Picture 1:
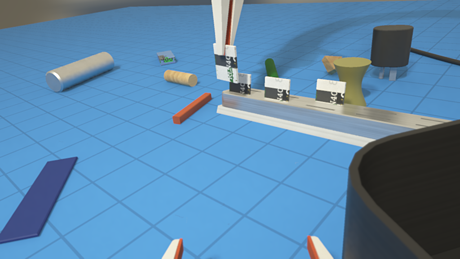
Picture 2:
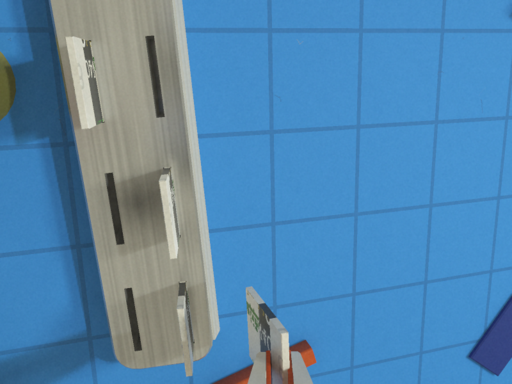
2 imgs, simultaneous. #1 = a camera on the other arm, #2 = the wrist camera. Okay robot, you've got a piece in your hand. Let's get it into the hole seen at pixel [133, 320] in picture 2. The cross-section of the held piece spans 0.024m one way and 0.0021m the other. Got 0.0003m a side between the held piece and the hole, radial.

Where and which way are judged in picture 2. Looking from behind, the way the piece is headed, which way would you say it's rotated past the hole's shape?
Clockwise.

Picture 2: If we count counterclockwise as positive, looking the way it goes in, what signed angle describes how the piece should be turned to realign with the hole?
3°

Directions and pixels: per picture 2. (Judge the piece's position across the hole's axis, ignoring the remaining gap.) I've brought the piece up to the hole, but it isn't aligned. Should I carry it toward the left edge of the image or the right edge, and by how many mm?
The left edge, 39 mm

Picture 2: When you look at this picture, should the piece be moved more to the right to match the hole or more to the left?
left

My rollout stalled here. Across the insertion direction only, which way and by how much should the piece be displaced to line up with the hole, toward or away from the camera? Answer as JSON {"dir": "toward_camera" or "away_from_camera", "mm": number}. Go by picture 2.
{"dir": "away_from_camera", "mm": 9}

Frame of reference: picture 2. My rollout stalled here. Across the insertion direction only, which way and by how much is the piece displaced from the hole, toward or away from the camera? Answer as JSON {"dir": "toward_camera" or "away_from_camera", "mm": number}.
{"dir": "toward_camera", "mm": 9}

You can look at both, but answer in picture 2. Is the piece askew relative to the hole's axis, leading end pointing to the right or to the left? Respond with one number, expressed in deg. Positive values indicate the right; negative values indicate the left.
-11

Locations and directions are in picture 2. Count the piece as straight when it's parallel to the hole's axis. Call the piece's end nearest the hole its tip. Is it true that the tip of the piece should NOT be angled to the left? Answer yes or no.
yes

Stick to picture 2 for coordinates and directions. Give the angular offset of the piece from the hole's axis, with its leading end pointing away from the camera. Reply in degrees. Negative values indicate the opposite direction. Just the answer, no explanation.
4

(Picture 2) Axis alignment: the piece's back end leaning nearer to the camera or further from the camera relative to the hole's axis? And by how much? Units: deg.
nearer, 4°
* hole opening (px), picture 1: [251, 90]
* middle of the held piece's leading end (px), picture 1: [227, 80]
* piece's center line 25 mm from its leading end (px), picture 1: [225, 53]
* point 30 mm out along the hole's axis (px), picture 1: [251, 59]
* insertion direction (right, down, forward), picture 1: [-0.01, 0.95, 0.32]
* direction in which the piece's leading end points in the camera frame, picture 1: [0.09, 0.87, 0.48]
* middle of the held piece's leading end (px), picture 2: [250, 321]
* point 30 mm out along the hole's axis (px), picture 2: [118, 373]
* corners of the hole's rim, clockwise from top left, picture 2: [124, 288], [131, 287], [142, 350], [134, 351]
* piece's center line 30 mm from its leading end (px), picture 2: [283, 371]
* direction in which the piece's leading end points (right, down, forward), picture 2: [-0.30, -0.18, 0.94]
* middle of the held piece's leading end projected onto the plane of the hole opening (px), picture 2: [246, 299]
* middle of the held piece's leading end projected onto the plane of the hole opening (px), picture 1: [227, 97]

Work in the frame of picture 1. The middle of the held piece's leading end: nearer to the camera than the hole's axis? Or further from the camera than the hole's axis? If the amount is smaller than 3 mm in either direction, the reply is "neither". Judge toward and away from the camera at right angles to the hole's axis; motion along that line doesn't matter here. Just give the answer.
nearer

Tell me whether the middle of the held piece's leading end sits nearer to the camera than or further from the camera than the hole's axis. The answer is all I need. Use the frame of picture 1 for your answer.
nearer
